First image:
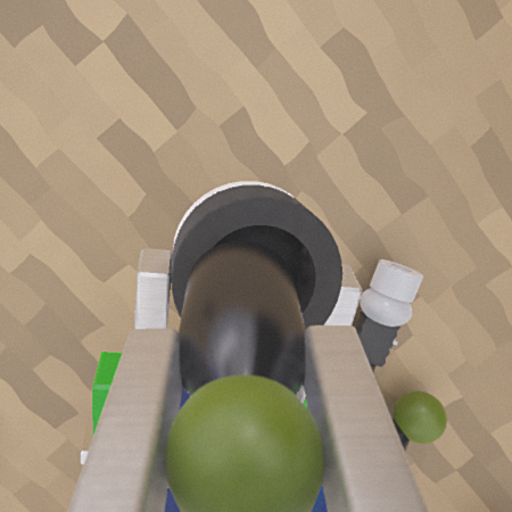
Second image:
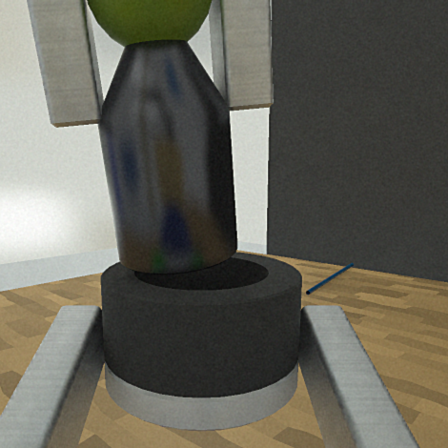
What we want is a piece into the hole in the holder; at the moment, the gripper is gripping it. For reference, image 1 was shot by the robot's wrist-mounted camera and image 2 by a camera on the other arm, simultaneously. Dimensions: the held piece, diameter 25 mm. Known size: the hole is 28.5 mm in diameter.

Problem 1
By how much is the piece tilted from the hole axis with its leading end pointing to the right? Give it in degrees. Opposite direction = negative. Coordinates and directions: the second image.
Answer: +5

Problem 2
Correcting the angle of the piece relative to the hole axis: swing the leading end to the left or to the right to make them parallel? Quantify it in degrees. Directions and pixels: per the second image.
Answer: 5° left

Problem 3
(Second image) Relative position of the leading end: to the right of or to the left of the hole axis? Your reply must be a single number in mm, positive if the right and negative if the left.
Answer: -4.7

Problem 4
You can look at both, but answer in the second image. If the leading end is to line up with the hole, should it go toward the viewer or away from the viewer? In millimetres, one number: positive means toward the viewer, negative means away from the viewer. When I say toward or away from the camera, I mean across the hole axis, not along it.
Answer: -0.4

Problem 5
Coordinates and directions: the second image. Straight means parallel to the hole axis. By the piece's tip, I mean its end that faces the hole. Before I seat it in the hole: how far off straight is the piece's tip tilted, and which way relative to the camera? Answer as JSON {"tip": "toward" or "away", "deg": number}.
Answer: {"tip": "away", "deg": 8}

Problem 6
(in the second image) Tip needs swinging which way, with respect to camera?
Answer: Toward the camera.
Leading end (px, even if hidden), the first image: (240, 288)
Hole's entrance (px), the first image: (258, 282)
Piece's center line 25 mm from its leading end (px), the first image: (242, 352)
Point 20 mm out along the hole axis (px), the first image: (272, 315)
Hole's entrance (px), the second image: (201, 270)
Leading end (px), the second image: (179, 251)
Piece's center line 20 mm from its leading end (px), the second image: (168, 156)
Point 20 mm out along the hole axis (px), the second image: (201, 175)
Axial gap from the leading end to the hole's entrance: 4.2 mm
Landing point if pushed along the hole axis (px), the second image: (179, 270)
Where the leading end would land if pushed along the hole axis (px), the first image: (238, 282)

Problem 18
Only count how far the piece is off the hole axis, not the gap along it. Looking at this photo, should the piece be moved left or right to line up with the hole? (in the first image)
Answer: It should be moved right.

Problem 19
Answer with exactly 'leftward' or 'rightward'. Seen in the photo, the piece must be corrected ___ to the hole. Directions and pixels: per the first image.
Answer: rightward
